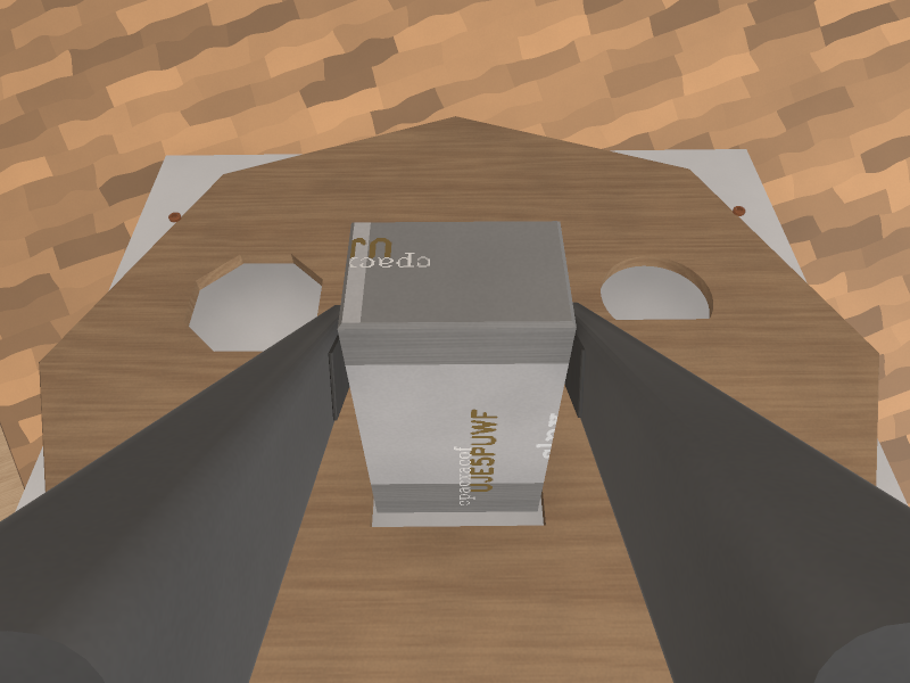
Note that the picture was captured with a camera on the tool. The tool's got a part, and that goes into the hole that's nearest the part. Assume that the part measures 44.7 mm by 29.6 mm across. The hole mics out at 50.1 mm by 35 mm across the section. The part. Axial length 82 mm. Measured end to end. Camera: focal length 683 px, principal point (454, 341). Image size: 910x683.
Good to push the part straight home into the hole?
Yes. It's lined up and straight, so slide it straight in.
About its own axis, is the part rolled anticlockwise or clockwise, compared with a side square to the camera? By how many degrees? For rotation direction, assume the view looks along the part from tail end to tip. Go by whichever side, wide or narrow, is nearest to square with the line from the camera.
0.3° anticlockwise
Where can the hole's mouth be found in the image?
(457, 470)
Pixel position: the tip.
(456, 466)
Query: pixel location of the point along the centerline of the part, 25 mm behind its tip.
(456, 420)
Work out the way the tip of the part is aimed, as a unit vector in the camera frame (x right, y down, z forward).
[0.00, 0.62, 0.78]
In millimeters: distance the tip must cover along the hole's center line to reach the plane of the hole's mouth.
5.4 mm
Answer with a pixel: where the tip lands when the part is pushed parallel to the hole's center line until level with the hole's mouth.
(457, 474)
